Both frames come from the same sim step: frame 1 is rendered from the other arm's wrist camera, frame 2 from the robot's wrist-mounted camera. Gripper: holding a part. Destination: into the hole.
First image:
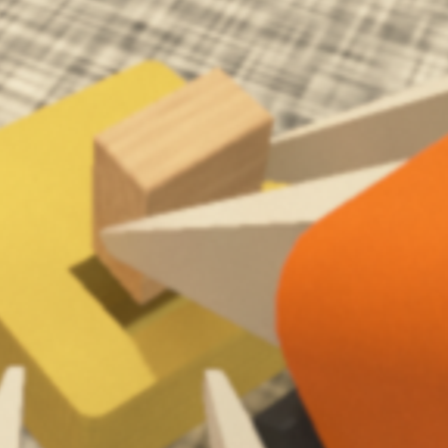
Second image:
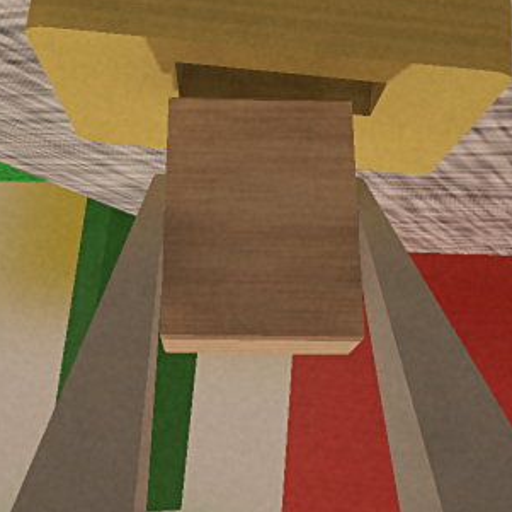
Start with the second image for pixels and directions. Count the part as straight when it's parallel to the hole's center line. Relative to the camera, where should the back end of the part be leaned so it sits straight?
Away from the camera
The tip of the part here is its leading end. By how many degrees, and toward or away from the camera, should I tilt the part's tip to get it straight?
4 degrees, toward the camera.
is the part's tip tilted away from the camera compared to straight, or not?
yes
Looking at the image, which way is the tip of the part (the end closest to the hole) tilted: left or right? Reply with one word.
left
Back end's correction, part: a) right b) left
b
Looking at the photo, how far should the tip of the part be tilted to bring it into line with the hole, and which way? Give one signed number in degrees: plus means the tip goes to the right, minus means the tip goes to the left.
5°
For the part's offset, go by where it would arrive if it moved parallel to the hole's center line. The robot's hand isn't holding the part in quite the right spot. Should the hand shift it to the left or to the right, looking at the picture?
It should shift it to the right.
